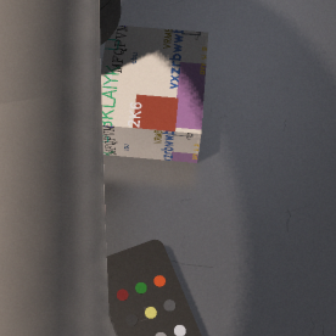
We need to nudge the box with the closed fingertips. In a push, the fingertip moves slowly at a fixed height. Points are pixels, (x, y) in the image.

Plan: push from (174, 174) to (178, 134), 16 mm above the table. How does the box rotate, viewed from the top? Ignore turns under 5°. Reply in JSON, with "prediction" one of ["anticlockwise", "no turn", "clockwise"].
{"prediction": "anticlockwise"}
